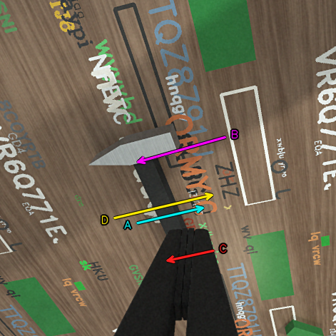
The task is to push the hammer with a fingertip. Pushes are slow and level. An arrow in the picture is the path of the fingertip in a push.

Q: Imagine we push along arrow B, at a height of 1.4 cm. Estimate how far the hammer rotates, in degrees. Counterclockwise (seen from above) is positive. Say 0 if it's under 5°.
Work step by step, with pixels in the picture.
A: The push goes from [225, 137] to [138, 161].
In the picture, it goes mostly left.
The center of mass is at [145, 156].
The push's line passes through the center of mass.
Pushing left, through the center of mass, slides it with almost no turn.
Answer: 0
